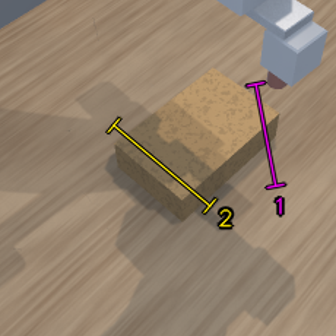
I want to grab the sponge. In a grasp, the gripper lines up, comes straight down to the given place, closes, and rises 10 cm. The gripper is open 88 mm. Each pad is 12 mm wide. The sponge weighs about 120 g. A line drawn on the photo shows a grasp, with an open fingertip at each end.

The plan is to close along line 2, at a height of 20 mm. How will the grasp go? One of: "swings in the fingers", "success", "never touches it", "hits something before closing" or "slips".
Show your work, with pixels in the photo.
Open fingertips: [113, 125] and [209, 205]
Way in: clear.
The fingers overlap it by 6 mm from their tips.
Width at the pads: 60 mm
Once gripped, the pads press on it head-on.
Weight: about 120 g
Center of mass: [198, 140], 35 mm horizontally from the middle of where it's gripped
The pads can hold that.
Answer: success
